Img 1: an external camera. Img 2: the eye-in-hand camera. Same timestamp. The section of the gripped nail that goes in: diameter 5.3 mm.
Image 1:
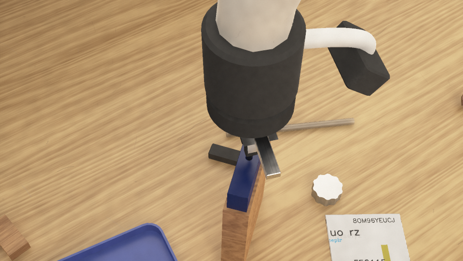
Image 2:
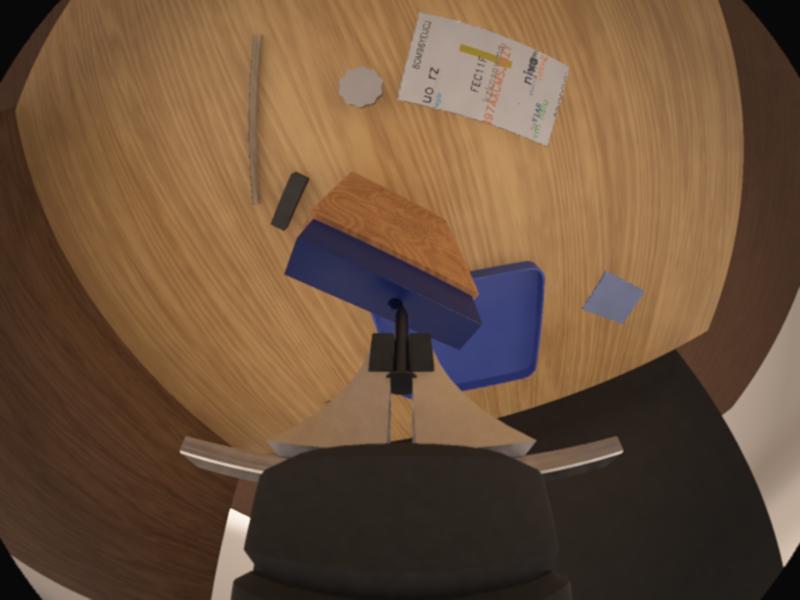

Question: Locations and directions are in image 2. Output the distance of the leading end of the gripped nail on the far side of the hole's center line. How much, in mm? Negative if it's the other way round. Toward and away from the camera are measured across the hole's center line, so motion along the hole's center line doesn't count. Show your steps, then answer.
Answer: Image 2: tip at [401, 303], hole at [395, 304]
Image 1: tip at [250, 159], hole at [248, 157]
Let g be the gap along the axis, d the offset away from image 2's camera, and s the offset to the right in image 2
s ≈ 2.7 mm
In image 2 it looks -0.3 mm out along the axis: 0.57 g + 0.82 d - 0.02 s = -0.3
In image 1 it looks -1.9 mm out along the axis: 0.56 g - 0.27 d - 0.78 s = -1.9
Solving: g = 0.2 mm, d = -0.4 mm
=> -0.4
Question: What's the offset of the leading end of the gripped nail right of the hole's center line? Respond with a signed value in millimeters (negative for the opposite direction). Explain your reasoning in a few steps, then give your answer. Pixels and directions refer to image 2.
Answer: Tip at [401, 303], hole at [395, 304]
Gap along the axis ≈ 0.2 mm
Pushed straight in, it lands at [401, 303]
Its miss has a component of 6.3 px right
Scale that way ≈ 2.33 px/mm
Offset = 6.3 / 2.33 = 2.7 mm
=> 2.7
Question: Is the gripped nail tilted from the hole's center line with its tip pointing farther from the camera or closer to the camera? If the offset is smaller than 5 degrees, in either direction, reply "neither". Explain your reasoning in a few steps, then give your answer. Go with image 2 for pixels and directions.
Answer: Tip at [401, 303]
30 mm back along its center line: [401, 354]
If it were straight, that would be at [401, 353]
The difference has a component of 1.8 px farther from the camera
At about 2.05 px/mm, that's 1.8 / 2.05 = 0.9 mm
Its back end leans asin(0.9 / 30) = 2° that way, so its tip points closer to the camera
=> neither
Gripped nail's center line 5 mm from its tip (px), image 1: [250, 156]
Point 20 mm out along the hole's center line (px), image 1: [250, 144]
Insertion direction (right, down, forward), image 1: [-0.03, 0.59, 0.81]
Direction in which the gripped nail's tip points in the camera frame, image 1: [0.00, 0.59, 0.81]
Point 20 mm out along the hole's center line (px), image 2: [394, 334]
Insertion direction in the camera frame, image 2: [-0.01, -0.58, 0.81]
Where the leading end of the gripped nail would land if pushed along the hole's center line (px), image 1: [250, 159]
